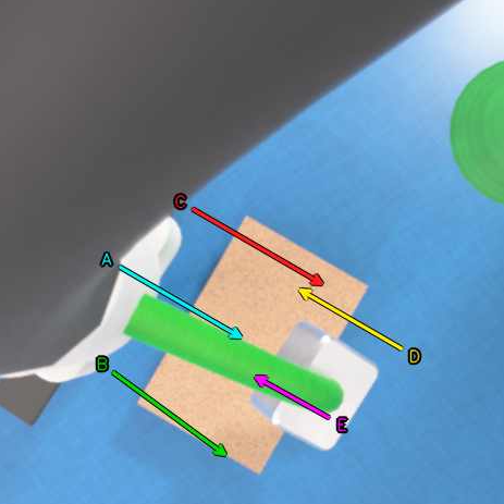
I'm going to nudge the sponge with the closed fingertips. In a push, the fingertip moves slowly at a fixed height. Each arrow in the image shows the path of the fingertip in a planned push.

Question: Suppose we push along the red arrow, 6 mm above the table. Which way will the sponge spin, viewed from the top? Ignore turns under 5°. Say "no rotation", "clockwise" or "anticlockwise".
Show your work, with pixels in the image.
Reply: The push goes from (193, 209) to (321, 283).
In the image, it goes mostly right.
The center of mass is at (253, 343).
The push's line passes above the center of mass.
Pushing right, above the center of mass, turns it clockwise.
Answer: clockwise
